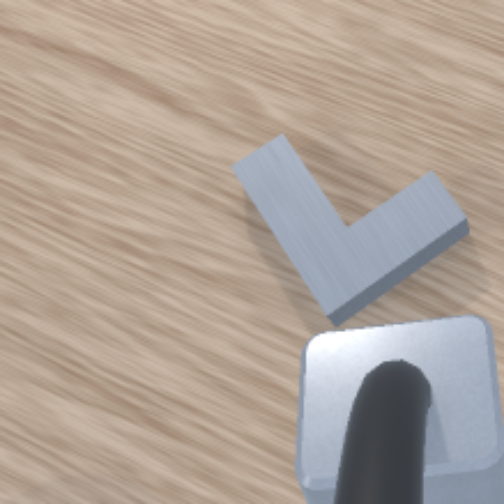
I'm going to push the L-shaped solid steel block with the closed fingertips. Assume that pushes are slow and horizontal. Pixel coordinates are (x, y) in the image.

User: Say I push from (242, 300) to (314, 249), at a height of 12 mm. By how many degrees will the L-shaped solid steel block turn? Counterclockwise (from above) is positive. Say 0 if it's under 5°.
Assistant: 0
